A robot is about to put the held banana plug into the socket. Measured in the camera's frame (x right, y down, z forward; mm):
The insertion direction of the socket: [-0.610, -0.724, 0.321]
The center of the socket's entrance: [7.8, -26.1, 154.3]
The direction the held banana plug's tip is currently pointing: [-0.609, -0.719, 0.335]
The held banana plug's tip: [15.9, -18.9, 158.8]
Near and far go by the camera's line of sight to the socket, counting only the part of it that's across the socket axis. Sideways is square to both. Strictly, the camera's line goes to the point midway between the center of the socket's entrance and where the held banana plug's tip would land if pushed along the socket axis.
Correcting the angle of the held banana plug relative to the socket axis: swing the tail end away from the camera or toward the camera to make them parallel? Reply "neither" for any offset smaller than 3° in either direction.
neither
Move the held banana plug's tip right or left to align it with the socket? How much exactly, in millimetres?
left, 0.3 mm
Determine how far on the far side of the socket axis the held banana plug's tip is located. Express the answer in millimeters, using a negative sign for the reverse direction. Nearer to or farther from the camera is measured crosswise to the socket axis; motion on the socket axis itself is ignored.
+7.8
